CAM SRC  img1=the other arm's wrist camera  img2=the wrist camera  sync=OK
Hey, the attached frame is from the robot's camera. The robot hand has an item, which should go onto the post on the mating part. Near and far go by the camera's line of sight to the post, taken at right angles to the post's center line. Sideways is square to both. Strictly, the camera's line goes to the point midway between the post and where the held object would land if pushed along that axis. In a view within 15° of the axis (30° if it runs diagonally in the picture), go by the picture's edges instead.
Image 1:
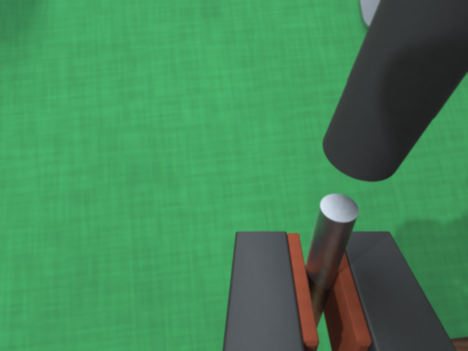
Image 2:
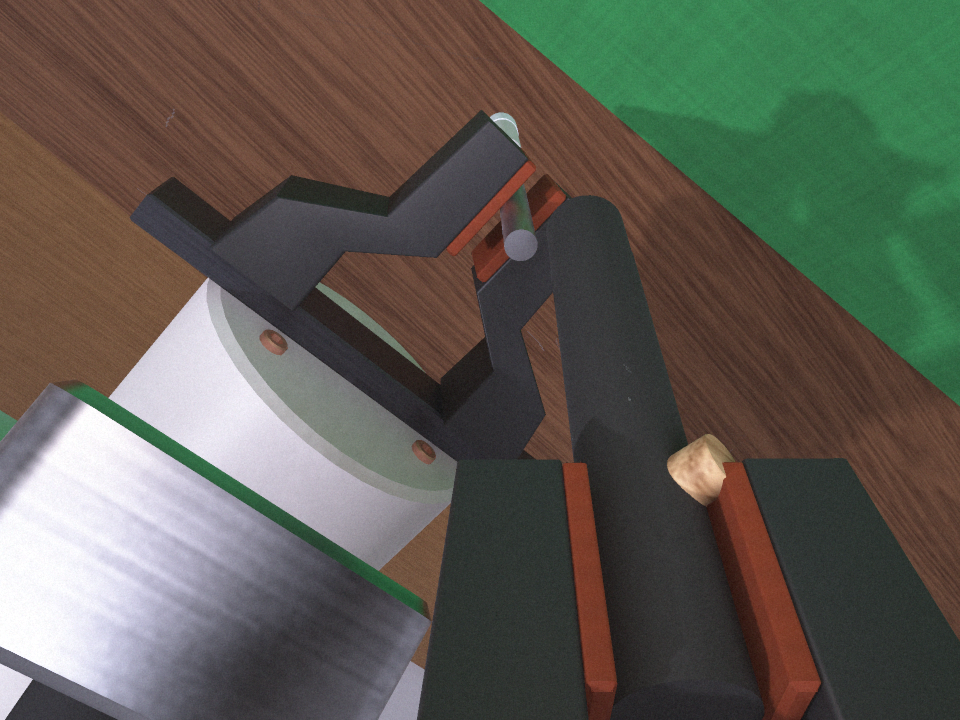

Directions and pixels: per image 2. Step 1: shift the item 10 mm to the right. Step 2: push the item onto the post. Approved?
Not yet. That move goes the wrong way. Swing the item's tail end 4° to the right and 9° toward the viewer, pivoting on its leading end. Move the item 10 mm to the left. Then slide it straight on.
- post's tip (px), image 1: [339, 207]
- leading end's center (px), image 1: [359, 152]
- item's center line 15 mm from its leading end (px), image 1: [406, 66]
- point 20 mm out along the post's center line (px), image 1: [380, 71]
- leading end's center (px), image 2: [584, 229]
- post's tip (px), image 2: [520, 245]
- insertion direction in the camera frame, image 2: [-0.01, -0.49, 0.87]
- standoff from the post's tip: 2 mm
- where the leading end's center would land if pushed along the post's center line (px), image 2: [582, 223]
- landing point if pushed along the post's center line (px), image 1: [356, 163]
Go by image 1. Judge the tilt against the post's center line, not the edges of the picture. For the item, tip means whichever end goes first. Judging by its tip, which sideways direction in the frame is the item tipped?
Left
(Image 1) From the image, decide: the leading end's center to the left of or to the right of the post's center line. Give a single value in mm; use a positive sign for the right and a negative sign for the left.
0
